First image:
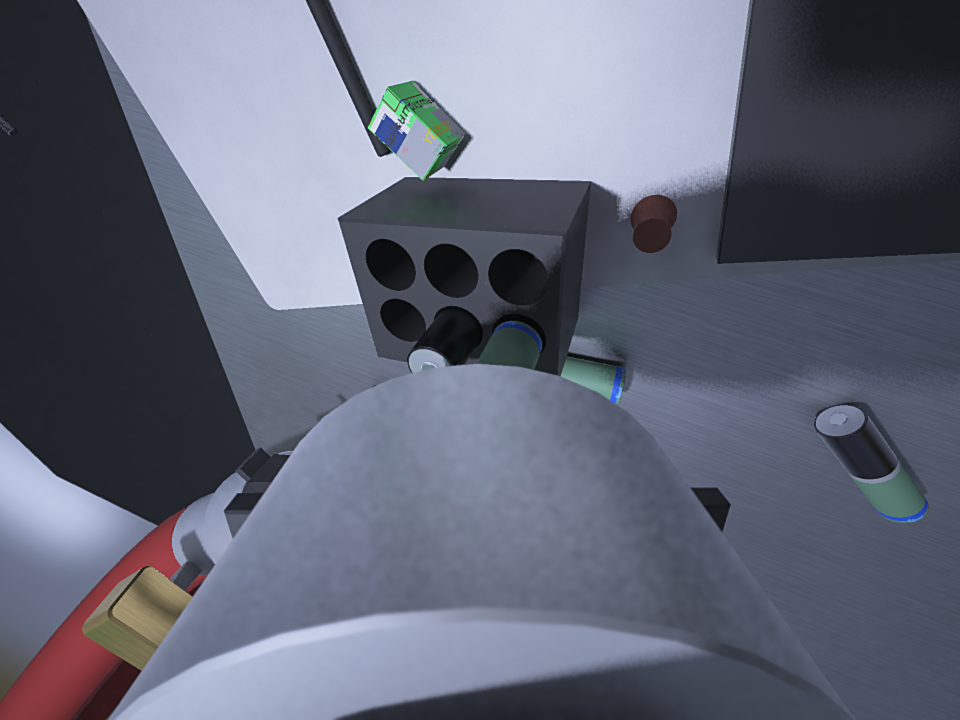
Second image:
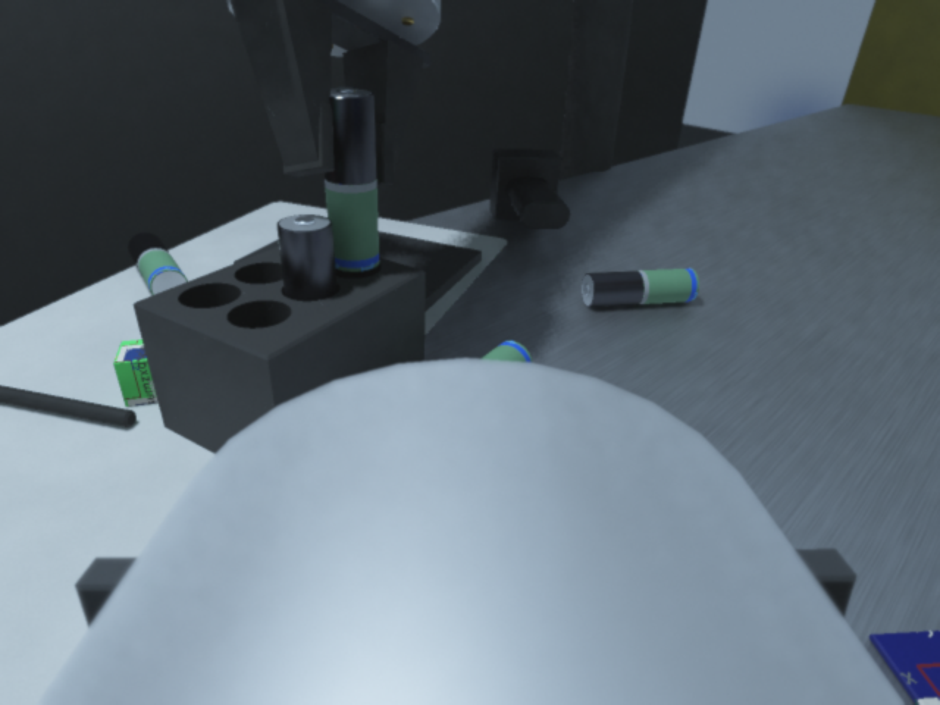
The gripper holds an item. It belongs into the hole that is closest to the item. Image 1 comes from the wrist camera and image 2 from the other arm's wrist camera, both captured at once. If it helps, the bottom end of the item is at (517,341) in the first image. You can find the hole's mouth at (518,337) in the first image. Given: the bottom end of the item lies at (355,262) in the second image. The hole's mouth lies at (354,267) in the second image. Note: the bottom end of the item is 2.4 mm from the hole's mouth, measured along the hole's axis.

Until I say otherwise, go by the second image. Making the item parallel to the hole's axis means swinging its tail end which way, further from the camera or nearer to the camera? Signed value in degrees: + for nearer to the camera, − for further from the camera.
0

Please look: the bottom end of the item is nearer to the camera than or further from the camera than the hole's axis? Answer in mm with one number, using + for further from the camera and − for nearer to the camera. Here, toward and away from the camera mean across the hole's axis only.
0

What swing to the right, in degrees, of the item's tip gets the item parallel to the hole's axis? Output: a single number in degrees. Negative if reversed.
0

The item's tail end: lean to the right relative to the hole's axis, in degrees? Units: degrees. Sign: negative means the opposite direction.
0
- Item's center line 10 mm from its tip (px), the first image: (510,356)
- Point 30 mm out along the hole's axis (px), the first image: (496,384)
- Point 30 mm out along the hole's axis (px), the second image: (350,201)
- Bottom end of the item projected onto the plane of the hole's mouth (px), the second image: (355,267)
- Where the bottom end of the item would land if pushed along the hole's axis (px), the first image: (518,338)
